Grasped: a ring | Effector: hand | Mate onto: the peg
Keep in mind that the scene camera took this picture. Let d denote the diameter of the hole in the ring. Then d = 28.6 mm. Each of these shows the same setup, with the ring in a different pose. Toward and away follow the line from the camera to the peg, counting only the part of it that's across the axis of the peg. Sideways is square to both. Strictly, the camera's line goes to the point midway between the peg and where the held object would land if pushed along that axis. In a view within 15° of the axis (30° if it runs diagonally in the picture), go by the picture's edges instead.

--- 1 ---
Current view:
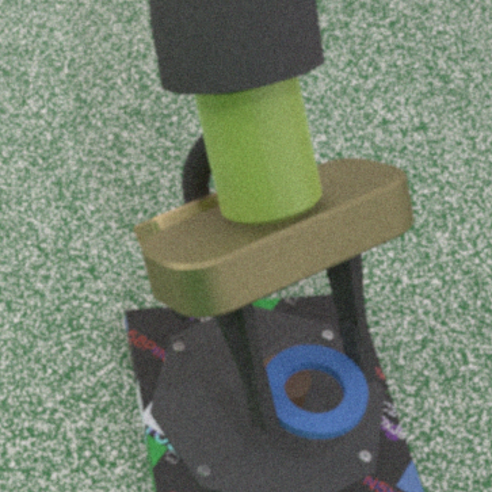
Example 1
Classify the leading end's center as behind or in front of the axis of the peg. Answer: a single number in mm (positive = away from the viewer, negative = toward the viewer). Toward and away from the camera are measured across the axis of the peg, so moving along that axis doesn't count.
-13

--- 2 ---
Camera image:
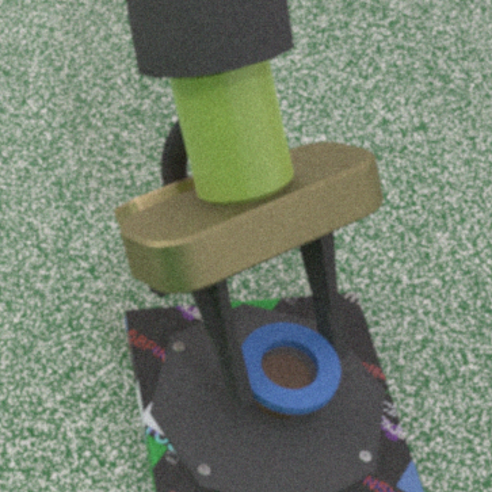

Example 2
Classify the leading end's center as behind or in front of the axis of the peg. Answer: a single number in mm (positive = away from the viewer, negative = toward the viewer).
1

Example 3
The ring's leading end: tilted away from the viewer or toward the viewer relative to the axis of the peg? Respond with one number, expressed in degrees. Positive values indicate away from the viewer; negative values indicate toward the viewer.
0

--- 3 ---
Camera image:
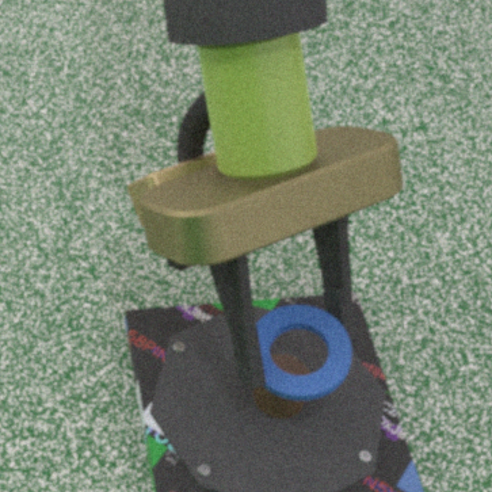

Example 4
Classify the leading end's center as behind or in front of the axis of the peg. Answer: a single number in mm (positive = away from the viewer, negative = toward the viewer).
4

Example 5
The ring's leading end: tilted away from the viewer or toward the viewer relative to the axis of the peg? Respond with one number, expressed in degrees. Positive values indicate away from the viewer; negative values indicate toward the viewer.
9

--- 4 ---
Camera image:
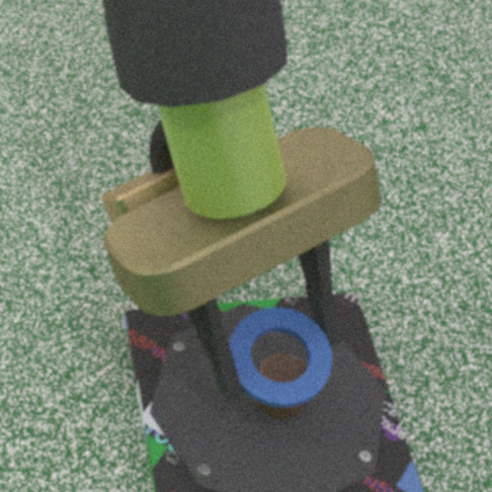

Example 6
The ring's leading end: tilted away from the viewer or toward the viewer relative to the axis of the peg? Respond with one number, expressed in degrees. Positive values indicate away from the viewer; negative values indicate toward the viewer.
13

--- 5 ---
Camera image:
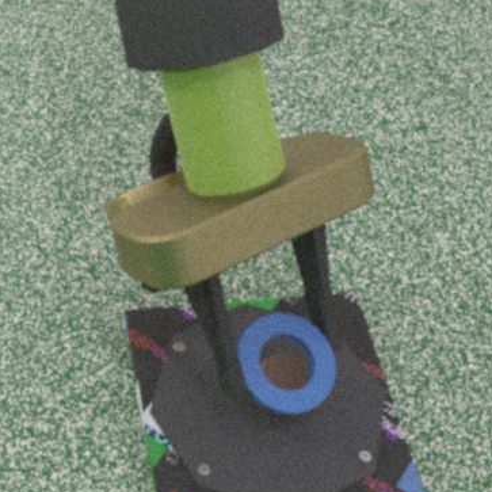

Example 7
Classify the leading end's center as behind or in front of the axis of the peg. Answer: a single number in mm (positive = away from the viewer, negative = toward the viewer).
-2

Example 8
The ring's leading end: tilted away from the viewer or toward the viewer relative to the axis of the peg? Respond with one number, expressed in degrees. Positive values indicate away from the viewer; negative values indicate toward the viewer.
13

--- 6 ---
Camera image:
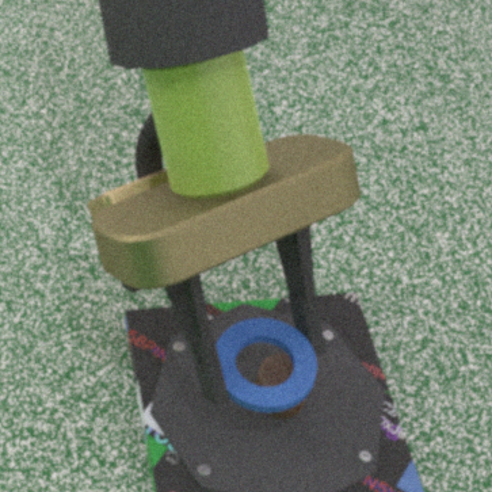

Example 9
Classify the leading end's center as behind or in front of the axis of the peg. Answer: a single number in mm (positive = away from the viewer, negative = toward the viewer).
-9

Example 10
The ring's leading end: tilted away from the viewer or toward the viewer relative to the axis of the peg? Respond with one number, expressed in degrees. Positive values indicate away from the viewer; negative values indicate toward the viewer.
3

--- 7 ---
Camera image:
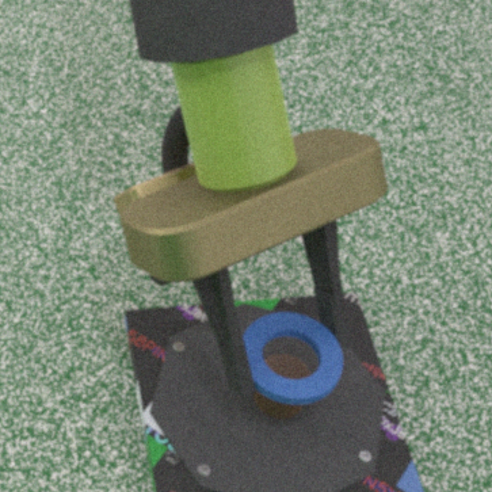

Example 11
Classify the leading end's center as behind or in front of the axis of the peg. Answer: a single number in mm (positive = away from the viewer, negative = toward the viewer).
0

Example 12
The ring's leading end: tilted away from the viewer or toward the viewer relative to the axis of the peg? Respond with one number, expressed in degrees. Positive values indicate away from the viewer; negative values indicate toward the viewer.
0
